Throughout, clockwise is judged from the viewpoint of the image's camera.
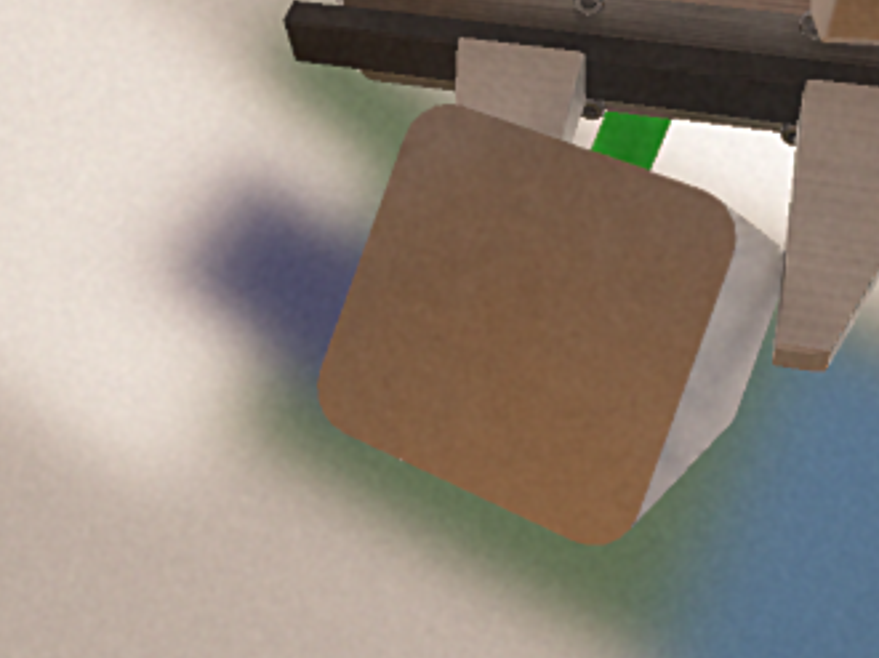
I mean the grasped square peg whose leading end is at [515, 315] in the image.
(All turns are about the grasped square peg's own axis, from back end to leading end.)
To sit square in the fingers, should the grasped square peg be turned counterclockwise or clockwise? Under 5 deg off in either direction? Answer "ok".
Counterclockwise
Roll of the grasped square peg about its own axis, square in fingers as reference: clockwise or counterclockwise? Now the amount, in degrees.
12 deg clockwise
